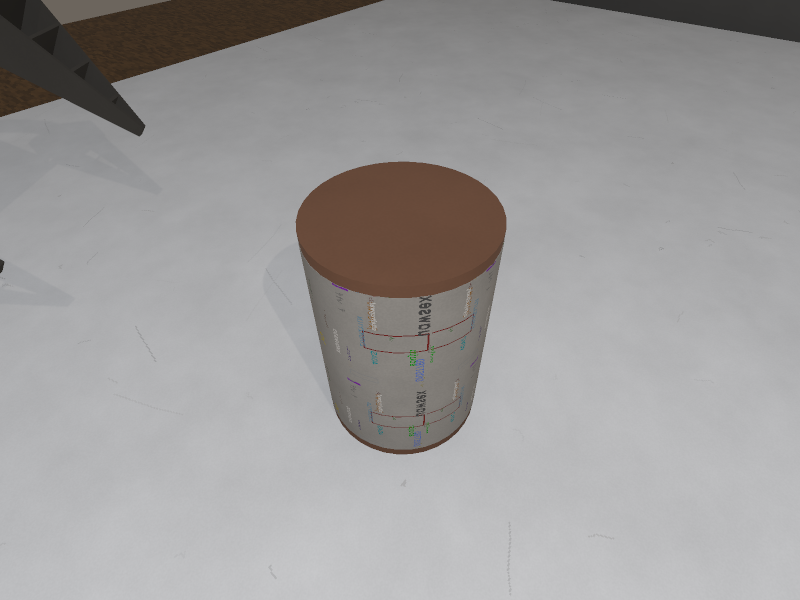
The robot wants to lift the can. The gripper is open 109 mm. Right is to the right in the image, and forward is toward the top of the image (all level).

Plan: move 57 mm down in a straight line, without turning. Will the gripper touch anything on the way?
No.
